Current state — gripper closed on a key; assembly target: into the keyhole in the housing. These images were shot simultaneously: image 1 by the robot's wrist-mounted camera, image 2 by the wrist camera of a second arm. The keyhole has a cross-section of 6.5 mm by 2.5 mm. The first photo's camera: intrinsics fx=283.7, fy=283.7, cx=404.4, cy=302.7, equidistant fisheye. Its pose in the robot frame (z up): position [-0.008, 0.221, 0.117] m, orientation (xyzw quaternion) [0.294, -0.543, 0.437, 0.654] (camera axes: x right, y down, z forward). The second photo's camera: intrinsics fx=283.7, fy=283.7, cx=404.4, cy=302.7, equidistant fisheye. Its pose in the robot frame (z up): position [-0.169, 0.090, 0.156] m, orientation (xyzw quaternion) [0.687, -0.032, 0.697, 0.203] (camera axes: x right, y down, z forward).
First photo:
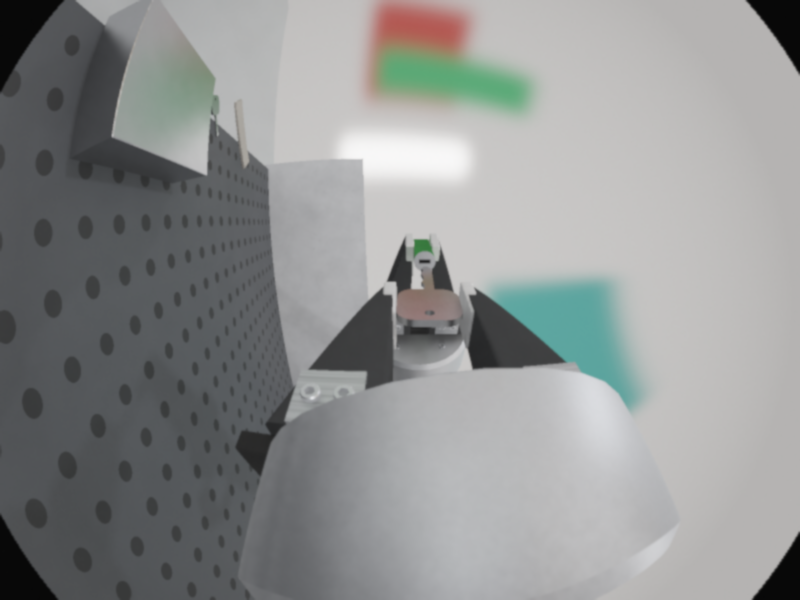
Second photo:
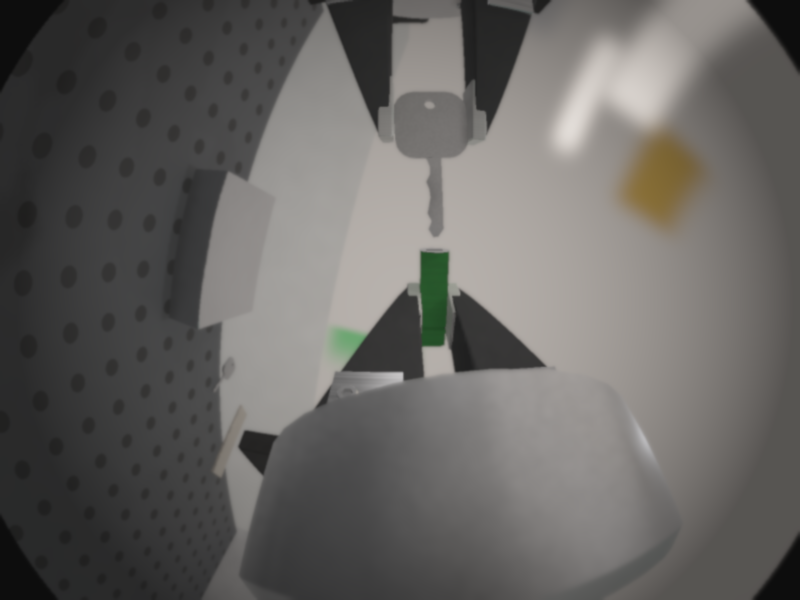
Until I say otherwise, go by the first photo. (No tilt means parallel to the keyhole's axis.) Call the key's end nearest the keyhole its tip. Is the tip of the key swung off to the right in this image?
Yes.
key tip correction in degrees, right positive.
-3
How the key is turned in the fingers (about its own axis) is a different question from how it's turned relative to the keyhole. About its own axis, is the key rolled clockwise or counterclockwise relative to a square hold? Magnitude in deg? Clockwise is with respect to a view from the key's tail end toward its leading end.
0°
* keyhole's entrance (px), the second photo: (434, 250)
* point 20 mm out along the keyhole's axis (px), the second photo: (435, 198)
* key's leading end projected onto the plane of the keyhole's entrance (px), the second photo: (435, 250)
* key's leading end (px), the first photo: (425, 268)
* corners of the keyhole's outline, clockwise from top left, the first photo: (419, 259), (430, 259), (430, 263), (418, 263)
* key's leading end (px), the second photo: (435, 236)
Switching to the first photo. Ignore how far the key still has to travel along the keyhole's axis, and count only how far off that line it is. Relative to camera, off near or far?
Far
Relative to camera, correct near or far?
Near
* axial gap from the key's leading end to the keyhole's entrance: 5 mm
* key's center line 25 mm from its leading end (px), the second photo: (433, 171)
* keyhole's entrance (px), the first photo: (424, 261)
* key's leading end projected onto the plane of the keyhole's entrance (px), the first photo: (424, 265)
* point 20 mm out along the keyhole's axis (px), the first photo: (427, 274)
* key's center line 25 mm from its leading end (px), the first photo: (427, 287)
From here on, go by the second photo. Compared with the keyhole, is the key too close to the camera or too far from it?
Too close
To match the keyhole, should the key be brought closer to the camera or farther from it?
Farther
